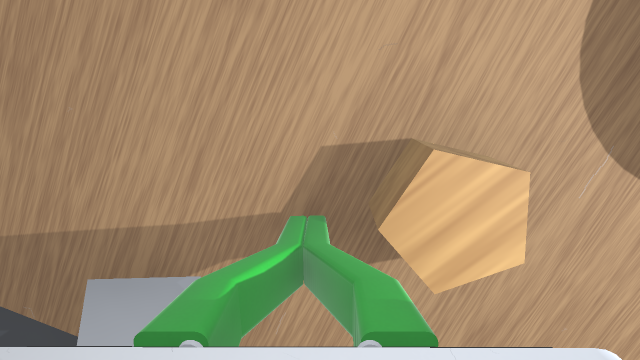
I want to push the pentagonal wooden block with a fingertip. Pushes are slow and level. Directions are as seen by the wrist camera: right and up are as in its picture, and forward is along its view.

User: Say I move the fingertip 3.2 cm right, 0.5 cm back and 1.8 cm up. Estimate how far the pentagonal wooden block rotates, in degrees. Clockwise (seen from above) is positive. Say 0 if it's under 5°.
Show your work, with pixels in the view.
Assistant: The push goes from (307, 234) to (384, 192).
In the view, it goes mostly right.
The center of mass is at (445, 209). Projected to the push's height, it's at (439, 203).
The push's line passes above the center of mass.
Pushing right, above the center of mass, turns it clockwise.
Answer: 20
